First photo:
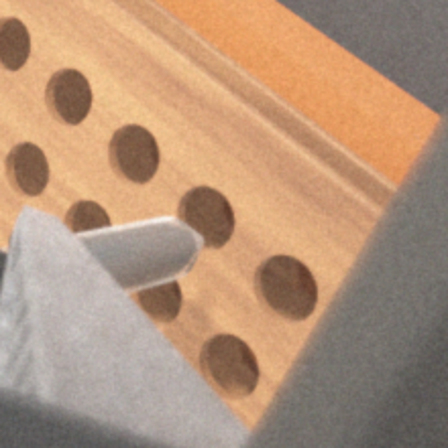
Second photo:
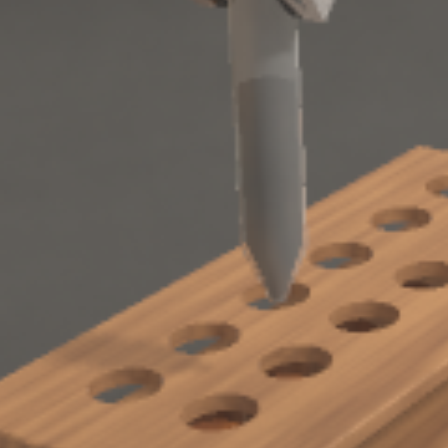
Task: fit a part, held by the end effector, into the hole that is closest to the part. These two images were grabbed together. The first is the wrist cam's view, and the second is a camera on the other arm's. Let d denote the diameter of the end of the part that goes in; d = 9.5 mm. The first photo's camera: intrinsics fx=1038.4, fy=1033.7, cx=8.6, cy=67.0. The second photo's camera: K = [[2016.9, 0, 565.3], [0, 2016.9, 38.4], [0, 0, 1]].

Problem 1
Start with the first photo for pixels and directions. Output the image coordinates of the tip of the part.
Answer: (197, 241)
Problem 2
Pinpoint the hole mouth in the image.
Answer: (205, 218)
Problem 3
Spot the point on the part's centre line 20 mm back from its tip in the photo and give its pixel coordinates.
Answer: (127, 258)
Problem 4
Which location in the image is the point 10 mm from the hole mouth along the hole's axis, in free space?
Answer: (174, 225)
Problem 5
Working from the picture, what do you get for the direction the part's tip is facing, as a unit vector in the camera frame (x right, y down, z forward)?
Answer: [0.64, 0.01, 0.77]
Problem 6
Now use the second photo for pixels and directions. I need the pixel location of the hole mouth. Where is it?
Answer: (295, 361)
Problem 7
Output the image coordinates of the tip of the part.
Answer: (277, 300)
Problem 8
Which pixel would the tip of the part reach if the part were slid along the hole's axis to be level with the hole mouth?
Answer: (283, 380)
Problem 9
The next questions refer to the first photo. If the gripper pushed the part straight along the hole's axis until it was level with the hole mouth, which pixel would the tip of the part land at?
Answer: (236, 230)
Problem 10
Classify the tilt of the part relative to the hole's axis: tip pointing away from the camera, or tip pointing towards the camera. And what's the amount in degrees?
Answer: away, 1°
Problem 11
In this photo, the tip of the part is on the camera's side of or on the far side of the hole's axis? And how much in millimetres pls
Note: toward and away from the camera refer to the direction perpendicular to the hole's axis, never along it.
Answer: camera's side, 5.1 mm
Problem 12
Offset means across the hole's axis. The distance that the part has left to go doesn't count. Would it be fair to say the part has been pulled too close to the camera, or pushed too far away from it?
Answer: pulled
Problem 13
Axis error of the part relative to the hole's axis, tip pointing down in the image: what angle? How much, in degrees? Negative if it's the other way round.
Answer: 1
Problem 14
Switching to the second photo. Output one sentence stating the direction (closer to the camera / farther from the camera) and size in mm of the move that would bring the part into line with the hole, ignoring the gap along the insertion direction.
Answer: Move it 5.7 mm farther from the camera.
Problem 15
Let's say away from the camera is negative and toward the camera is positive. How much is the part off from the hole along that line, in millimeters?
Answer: +5.7 mm
